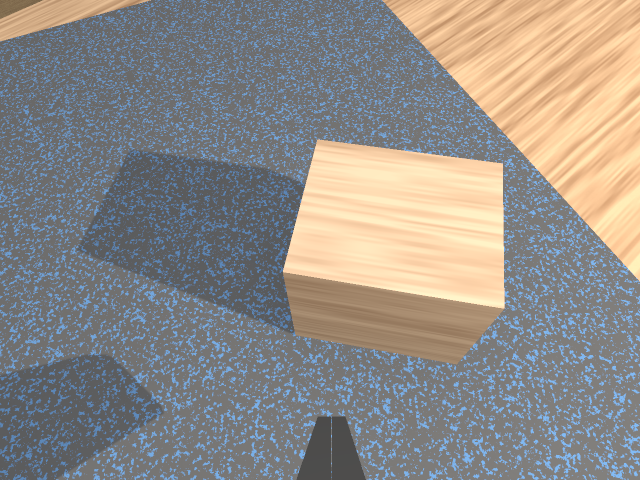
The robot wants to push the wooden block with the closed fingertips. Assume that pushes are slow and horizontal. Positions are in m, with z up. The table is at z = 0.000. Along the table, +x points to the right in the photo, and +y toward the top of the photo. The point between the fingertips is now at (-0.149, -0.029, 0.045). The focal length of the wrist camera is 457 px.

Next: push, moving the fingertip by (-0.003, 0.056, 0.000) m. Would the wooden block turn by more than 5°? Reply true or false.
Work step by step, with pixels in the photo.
The push goes from (331, 439) to (319, 251).
In the photo, it goes mostly up.
The center of mass is at (390, 256). Projected to the push's height, it's at (395, 232).
The push's line passes left of the center of mass.
Pushing up, left of the center of mass, turns it clockwise.
Answer: true

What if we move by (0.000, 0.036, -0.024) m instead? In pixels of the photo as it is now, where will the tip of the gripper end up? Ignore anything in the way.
(330, 335)

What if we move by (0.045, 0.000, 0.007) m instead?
(514, 435)

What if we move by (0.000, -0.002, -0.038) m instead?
(331, 463)

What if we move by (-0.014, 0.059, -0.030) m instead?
(292, 284)

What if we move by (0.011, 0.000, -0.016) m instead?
(369, 447)
